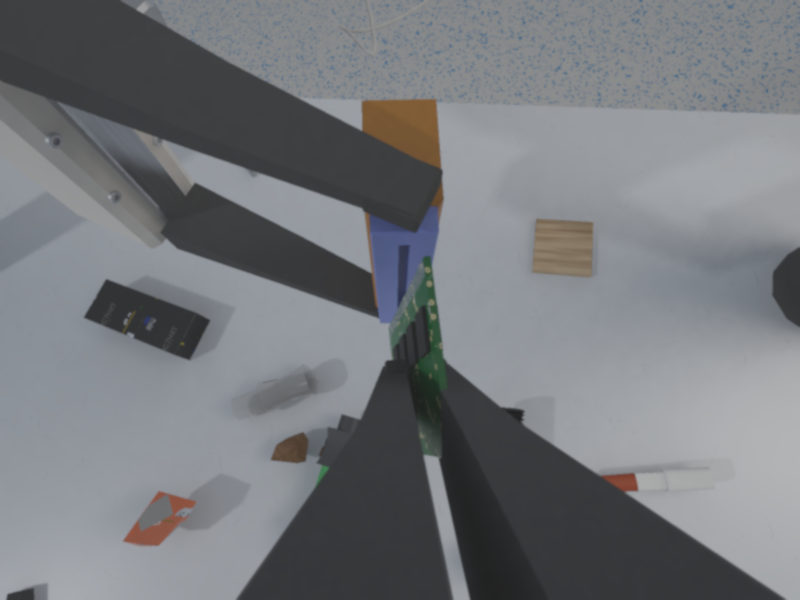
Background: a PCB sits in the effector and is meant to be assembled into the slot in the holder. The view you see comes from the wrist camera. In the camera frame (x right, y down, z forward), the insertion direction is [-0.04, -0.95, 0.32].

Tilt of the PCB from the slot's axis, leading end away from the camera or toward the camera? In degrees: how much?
Toward, 3 degrees
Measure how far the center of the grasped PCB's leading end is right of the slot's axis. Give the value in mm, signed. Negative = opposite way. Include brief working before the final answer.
Leading end at [404, 299], slot at [402, 289]
Gap along the axis ≈ 9.7 mm
Pushed straight in, it lands at [403, 268]
Its miss has a component of 2.0 px right
Scale that way ≈ 3.26 px/mm
Offset = 2.0 / 3.26 = 0.6 mm
So: +0.6
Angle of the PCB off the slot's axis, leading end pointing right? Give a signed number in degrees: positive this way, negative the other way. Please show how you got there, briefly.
Leading end at [404, 299]
30 mm back along its center line: [416, 408]
If it were straight, that would be at [409, 408]
The difference has a component of 7.1 px right
At about 3.81 px/mm, that's 7.1 / 3.81 = 1.9 mm
Its rear end leans asin(1.9 / 30) = 4° that way, so its leading end points left
So: -4
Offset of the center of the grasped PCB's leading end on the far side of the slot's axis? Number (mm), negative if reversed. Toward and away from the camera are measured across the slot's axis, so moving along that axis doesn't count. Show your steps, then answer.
Leading end at [404, 299], slot at [402, 289]
Gap along the axis ≈ 9.7 mm
Pushed straight in, it lands at [403, 268]
Its miss has a component of 21.3 px toward the camera
Scale that way ≈ 1.16 px/mm
Offset = 21.3 / 1.16 = 18.4 mm
So: -18.4
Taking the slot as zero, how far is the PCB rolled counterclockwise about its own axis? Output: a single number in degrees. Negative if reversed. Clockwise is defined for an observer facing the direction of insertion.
-7
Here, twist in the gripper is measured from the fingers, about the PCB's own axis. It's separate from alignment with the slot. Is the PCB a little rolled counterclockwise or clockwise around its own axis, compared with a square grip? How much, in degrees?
Clockwise, 7 degrees
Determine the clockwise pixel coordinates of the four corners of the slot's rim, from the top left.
[398, 245], [409, 245], [404, 318], [397, 318]
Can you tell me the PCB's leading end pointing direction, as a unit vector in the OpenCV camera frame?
[-0.10, -0.96, 0.27]
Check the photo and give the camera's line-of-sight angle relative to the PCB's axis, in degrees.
74 degrees
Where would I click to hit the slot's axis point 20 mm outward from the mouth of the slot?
[404, 349]
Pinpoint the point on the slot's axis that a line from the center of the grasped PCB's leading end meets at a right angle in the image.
[403, 318]
